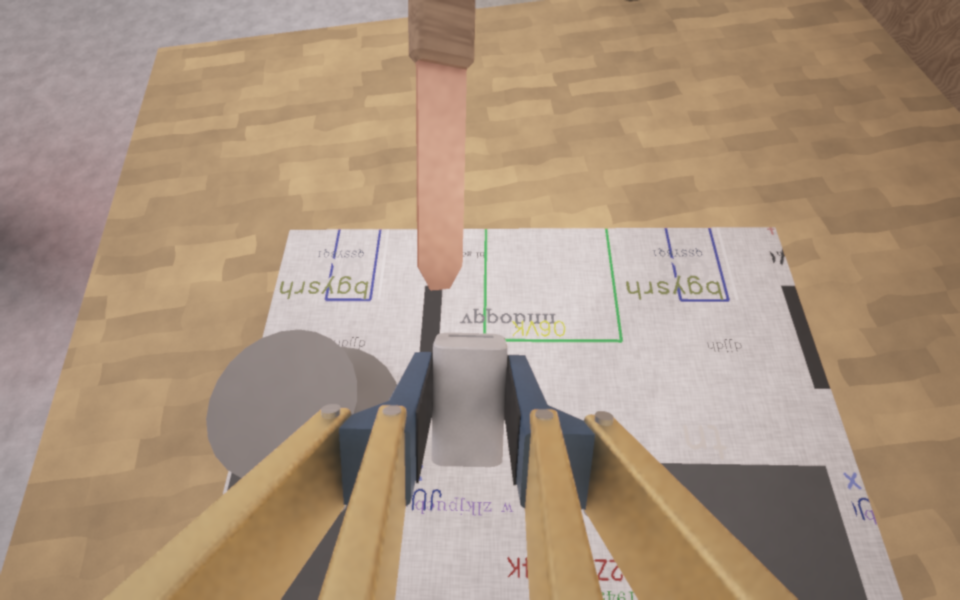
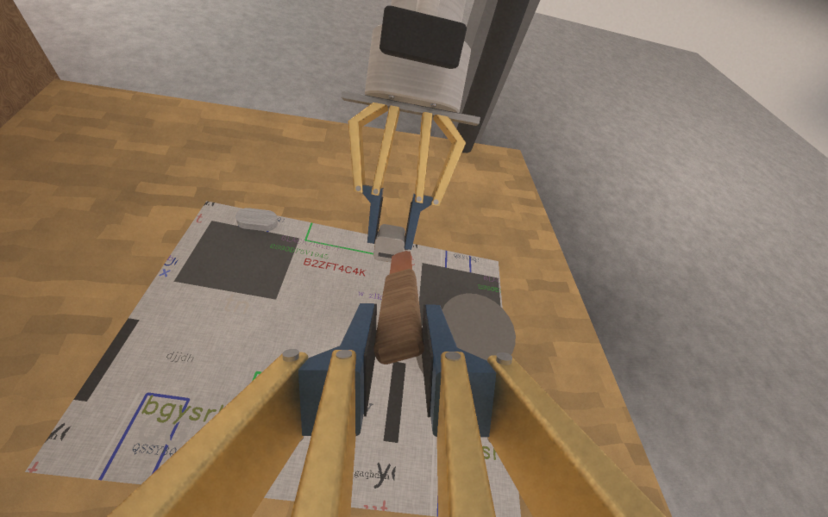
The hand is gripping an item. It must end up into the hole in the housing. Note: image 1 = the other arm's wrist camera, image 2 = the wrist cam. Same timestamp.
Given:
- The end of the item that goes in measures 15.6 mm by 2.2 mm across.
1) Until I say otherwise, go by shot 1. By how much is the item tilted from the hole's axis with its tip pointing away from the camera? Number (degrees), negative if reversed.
+6
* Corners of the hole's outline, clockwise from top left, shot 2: x=378, y=252, x=397, y=255, x=396, y=259, x=377, y=256
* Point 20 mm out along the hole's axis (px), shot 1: x=472, y=283
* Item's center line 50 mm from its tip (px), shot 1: x=441, y=133
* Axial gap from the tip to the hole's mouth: 19 mm
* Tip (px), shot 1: x=440, y=289
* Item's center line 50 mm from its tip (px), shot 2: x=401, y=269
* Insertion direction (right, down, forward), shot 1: [-0.03, 0.99, 0.14]
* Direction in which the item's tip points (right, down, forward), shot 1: [-0.03, 0.97, 0.23]
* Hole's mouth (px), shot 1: x=470, y=336

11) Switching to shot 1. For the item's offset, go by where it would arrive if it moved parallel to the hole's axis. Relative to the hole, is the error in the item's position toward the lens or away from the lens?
Toward the lens

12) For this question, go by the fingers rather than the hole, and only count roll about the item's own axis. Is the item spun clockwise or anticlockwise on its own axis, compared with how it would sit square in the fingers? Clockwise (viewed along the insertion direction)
Anticlockwise
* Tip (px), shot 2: x=401, y=252
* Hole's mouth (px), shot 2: x=387, y=255
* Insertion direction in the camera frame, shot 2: [-0.01, -0.35, 0.94]
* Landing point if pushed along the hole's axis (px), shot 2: x=402, y=245
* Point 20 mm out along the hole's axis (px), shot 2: x=386, y=263

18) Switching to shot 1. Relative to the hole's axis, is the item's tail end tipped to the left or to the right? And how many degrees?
0°

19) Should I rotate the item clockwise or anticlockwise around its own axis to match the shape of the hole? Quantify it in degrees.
Clockwise, 26°
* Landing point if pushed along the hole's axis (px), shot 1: x=439, y=343
